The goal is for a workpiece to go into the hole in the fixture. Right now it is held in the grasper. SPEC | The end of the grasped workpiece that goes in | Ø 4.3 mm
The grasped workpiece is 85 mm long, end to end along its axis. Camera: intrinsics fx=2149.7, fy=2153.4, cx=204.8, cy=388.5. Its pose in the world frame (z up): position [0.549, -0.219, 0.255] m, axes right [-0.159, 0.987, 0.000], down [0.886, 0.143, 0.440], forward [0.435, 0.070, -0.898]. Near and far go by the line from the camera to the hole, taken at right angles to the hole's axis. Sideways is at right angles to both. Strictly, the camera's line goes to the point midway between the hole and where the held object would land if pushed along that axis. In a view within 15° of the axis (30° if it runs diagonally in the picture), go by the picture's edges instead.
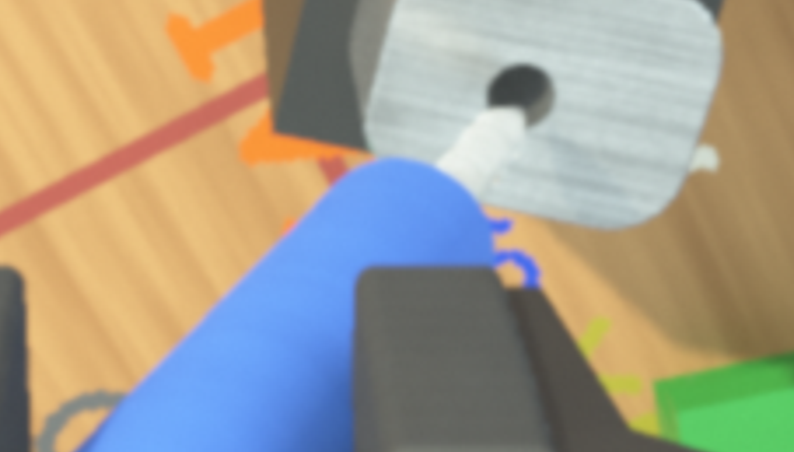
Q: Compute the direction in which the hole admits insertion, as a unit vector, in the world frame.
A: [0.00, 0.00, -1.00]
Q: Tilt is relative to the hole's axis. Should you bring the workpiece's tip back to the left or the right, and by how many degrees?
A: The left, 20°
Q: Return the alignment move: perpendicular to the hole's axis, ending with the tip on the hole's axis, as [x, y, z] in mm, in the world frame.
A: [-0.2, 0.5, 0.0]
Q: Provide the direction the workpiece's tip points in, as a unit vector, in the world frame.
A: [-0.06, 0.37, -0.93]
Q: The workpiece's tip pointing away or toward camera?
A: away
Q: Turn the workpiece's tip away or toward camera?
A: toward
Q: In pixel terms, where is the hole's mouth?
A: (520, 96)
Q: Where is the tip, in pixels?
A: (519, 110)
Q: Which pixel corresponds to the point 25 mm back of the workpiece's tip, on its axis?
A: (432, 213)
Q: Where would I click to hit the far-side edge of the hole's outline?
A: (533, 127)
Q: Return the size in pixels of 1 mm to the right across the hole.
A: 12.1
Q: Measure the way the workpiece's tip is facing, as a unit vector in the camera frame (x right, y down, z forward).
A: [0.37, -0.41, 0.83]
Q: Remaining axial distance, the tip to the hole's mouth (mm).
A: 3 mm
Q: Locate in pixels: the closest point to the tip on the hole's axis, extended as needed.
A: (526, 109)
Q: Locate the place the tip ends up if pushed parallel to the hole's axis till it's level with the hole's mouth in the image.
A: (514, 97)
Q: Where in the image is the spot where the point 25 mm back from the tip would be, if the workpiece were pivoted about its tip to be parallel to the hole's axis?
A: (564, 223)
